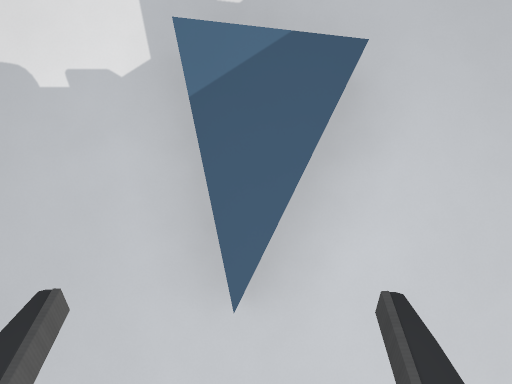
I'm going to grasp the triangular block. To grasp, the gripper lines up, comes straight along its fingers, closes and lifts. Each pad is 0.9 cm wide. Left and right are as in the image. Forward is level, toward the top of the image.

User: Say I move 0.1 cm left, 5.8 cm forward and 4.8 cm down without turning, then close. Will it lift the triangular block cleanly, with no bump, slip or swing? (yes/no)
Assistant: yes

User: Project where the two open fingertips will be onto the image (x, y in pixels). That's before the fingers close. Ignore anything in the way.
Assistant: [128, 128] and [333, 129]
